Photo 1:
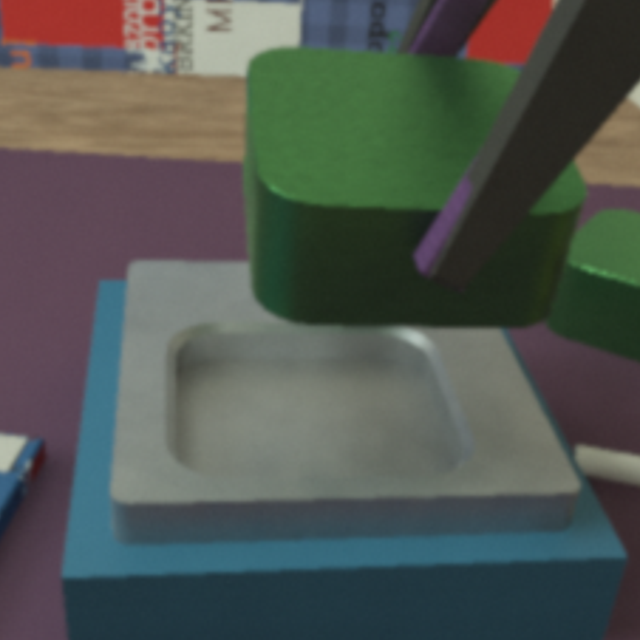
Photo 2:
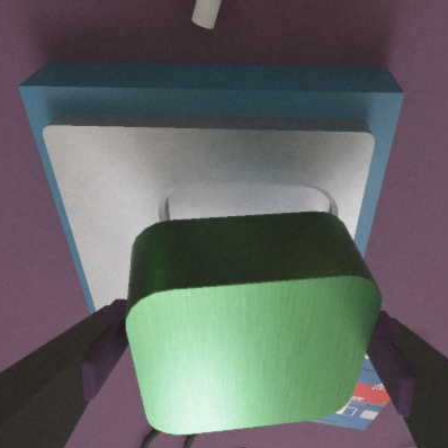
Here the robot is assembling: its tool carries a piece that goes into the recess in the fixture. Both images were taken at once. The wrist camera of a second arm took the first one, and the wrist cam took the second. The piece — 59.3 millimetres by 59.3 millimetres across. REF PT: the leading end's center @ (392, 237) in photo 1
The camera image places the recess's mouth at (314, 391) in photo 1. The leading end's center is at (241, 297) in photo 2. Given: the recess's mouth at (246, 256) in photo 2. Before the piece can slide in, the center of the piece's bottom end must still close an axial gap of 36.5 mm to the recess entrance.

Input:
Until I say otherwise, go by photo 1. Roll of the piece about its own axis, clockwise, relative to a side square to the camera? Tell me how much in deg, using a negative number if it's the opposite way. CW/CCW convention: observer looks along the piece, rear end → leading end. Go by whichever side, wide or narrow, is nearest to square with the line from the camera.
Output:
-13
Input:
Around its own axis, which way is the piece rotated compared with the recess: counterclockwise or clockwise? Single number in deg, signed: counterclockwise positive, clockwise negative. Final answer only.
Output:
-1
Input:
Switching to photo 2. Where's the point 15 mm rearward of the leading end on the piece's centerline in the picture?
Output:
(248, 335)
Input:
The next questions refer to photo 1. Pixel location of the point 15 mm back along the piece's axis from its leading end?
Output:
(402, 172)
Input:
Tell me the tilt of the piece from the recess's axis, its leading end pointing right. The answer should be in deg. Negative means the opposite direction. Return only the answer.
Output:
-2
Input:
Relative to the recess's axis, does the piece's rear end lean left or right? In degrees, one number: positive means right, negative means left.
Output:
+2
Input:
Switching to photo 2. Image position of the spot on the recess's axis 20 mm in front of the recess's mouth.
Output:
(244, 292)
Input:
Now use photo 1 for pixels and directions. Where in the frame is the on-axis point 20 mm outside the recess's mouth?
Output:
(319, 310)
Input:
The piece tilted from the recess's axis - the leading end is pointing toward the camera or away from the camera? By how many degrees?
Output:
10° away
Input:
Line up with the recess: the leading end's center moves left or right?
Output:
left
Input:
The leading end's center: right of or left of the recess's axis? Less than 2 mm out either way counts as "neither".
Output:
right
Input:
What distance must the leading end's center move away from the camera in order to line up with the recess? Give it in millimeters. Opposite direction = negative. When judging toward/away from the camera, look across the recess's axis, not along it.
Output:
-3.2
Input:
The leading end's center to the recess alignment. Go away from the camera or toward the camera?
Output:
toward
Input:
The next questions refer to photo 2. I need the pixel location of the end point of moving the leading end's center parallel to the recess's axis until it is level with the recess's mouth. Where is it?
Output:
(245, 226)
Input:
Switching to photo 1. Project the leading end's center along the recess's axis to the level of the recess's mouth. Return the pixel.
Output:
(376, 389)
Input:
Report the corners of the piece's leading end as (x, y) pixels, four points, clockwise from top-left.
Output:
(241, 156), (501, 168), (566, 330), (253, 325)
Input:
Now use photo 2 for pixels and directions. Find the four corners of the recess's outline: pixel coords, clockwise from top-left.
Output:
(160, 185), (337, 190), (316, 313), (175, 308)
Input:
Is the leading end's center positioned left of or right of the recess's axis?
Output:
left
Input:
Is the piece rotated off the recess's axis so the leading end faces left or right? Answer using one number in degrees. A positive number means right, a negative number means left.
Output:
-10
